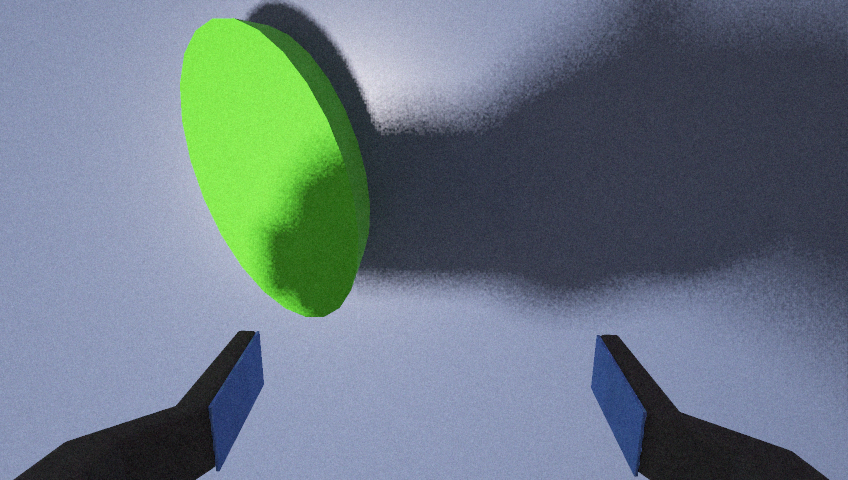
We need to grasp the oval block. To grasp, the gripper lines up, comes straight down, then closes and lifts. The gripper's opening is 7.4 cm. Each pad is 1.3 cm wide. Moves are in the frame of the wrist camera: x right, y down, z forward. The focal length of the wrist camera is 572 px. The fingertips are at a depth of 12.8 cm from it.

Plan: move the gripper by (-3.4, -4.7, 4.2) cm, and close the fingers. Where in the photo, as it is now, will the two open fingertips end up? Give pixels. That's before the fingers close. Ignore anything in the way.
(187, 170) and (436, 172)

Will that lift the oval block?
Yes.

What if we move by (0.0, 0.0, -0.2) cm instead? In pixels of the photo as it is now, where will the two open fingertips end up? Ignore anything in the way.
(260, 359) and (595, 362)

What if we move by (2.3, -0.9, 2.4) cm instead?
(373, 305) and (653, 308)
